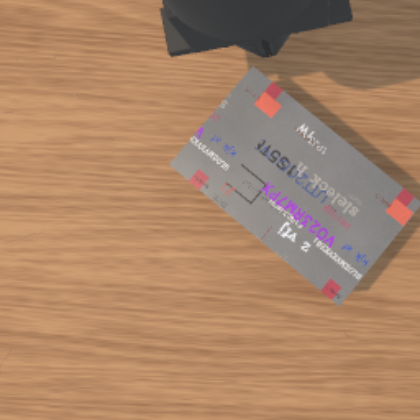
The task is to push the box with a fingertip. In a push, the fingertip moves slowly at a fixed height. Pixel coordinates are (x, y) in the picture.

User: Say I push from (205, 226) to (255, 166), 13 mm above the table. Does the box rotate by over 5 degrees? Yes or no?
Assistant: Yes
